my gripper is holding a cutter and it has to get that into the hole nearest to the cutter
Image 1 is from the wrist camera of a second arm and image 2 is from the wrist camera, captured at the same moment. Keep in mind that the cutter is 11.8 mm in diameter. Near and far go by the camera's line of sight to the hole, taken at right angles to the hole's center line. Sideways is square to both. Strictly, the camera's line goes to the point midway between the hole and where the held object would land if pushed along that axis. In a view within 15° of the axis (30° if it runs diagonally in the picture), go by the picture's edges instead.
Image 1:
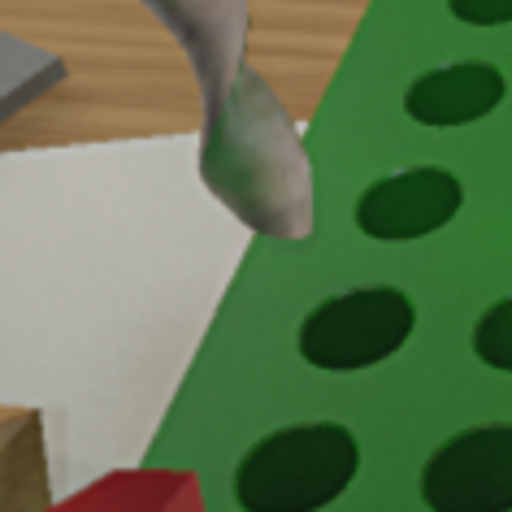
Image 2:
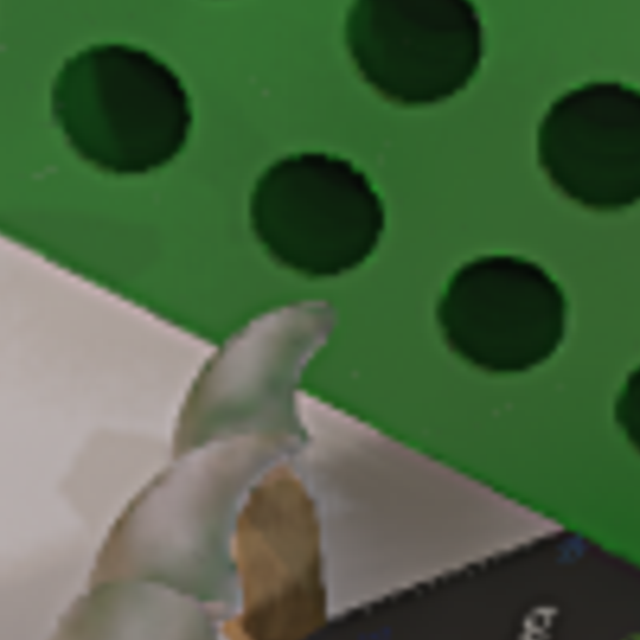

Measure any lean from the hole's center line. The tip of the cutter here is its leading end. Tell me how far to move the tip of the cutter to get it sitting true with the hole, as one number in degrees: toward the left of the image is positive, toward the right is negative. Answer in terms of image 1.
-2°
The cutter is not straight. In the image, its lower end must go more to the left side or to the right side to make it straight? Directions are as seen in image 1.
right
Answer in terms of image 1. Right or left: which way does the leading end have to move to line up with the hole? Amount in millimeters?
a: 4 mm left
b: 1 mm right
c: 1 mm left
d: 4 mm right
d
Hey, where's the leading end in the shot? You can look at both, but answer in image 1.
(272, 218)
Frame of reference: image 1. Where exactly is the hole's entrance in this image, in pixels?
(356, 326)
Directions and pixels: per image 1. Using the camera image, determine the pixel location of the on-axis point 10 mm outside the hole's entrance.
(335, 273)
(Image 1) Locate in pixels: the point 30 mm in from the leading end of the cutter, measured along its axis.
(203, 23)
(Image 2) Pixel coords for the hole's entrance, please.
(318, 217)
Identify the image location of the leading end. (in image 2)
(287, 338)
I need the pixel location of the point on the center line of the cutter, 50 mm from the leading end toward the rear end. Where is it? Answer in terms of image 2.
(169, 584)
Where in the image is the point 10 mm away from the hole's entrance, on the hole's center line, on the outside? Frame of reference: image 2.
(301, 252)
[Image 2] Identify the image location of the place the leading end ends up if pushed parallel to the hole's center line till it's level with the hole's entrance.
(324, 253)
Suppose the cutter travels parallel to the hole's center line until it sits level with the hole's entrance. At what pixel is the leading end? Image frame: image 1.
(324, 340)
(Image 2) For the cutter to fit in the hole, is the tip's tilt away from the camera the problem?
Yes
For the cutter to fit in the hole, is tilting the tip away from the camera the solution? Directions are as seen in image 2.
No
